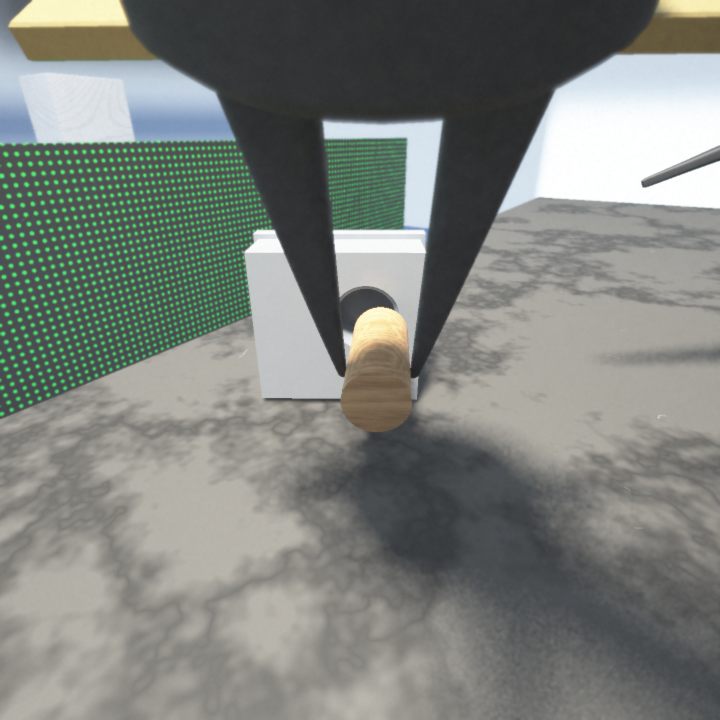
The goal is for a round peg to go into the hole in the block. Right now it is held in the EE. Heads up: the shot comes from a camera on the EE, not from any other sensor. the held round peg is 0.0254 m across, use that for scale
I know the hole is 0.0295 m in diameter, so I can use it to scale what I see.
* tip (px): [380, 332]
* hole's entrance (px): [365, 318]
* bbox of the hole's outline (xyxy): [336, 290, 395, 345]
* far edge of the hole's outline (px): [366, 345]
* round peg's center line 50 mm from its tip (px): [377, 388]
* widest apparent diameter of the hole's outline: 60 px
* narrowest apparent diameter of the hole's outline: 55 px
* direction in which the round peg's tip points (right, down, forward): [0.07, -0.47, 0.88]
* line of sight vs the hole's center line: 22 degrees
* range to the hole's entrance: 22.0 cm
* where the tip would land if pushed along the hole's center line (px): [380, 323]
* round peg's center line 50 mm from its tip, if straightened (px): [382, 386]

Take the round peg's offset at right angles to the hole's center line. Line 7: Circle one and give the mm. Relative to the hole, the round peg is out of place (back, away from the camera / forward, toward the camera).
Back, away from the camera, 2.4 mm
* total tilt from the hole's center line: 3 degrees
